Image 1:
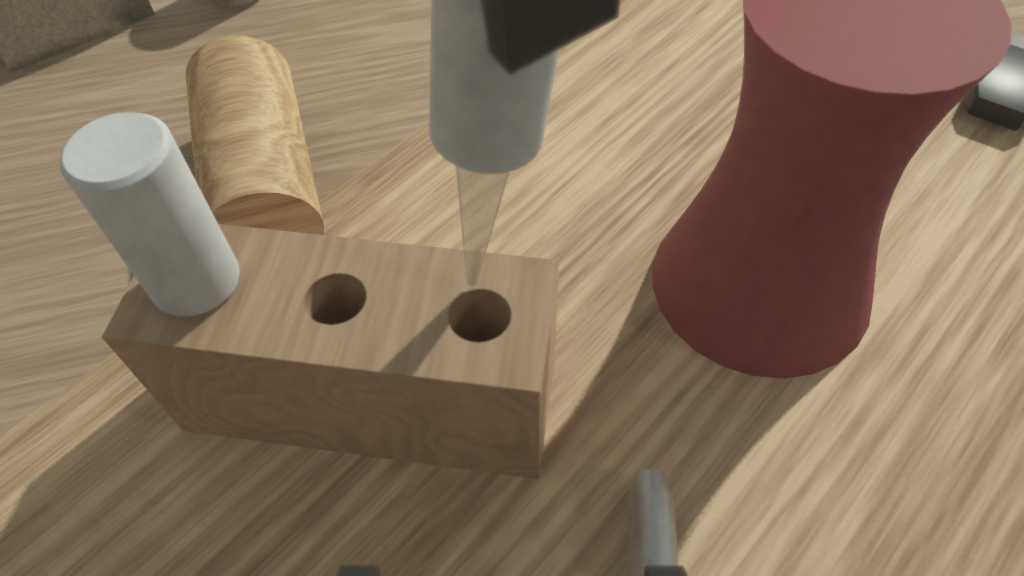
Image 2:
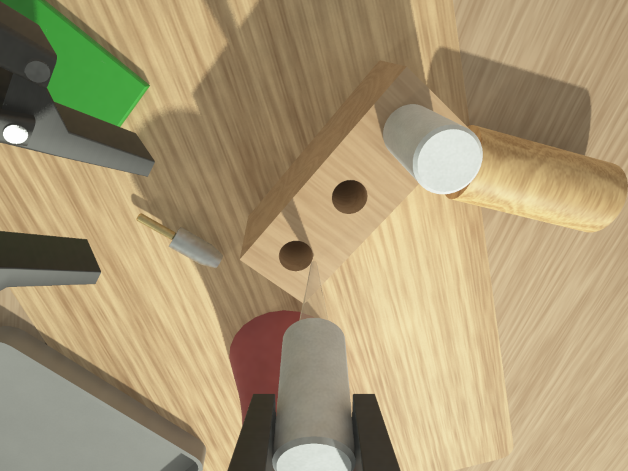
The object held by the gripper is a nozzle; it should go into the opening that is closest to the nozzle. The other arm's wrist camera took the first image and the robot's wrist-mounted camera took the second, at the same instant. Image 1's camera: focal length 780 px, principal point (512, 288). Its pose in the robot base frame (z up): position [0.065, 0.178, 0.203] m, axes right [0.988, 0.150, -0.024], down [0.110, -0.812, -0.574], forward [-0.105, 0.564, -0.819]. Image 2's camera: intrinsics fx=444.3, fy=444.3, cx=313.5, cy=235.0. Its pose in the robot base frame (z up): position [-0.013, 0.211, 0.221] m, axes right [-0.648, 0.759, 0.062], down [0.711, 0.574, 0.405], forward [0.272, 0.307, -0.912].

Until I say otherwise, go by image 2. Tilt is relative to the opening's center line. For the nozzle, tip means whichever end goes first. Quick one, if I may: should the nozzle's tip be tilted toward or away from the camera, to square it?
Away

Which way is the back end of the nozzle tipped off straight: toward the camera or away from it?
The back end is tipped away from the camera.

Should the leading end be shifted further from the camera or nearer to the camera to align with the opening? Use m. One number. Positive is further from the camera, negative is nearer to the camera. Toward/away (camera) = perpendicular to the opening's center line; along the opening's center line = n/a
-0.0027

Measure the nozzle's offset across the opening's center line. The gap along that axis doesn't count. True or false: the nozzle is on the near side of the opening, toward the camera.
False

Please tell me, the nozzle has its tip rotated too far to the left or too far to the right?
Too far to the right.

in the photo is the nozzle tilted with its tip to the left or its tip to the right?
right

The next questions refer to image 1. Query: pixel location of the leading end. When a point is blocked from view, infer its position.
(471, 281)

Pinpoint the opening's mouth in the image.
(479, 315)

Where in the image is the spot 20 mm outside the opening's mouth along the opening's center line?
(473, 254)

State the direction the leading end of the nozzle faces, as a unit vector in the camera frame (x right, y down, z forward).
[-0.10, 0.57, 0.81]

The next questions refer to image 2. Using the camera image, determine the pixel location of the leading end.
(314, 263)

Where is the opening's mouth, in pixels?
(295, 256)

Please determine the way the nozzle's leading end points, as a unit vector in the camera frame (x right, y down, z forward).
[0.00, -0.50, 0.87]

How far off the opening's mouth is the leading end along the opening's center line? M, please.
0.0021 m

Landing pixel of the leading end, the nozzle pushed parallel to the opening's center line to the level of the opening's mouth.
(313, 260)

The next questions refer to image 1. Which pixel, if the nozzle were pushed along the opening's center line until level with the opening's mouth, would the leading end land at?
(472, 287)
